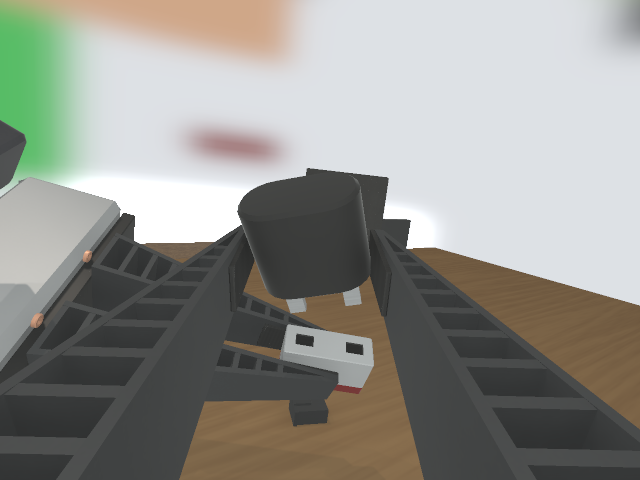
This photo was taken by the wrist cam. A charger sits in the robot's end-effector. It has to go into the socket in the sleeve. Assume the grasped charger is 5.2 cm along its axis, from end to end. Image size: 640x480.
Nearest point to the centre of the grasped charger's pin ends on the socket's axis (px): x=342, y=311
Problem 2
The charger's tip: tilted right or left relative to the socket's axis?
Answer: Right
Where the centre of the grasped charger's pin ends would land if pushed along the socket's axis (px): x=315, y=338
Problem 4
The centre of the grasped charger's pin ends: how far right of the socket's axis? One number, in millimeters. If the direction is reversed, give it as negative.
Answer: -7
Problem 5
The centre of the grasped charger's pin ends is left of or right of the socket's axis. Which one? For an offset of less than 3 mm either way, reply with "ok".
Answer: Left
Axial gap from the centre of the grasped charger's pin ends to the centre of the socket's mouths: 21 mm
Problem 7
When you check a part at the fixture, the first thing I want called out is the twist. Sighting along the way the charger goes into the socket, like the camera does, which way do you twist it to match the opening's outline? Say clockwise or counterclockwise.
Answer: clockwise
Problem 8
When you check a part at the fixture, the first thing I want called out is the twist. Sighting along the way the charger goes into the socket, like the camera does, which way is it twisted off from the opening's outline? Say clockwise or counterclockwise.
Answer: counterclockwise
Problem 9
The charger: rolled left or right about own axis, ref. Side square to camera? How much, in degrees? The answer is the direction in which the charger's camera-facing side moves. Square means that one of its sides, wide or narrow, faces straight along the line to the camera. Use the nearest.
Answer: Left, 10 degrees
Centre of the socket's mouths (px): x=329, y=344
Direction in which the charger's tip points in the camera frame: [0.19, 0.80, 0.57]
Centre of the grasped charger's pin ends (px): x=325, y=305
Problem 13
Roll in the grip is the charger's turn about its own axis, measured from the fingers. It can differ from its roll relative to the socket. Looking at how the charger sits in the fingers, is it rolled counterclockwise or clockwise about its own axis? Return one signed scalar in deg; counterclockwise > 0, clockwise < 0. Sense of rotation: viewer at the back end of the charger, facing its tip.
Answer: 0
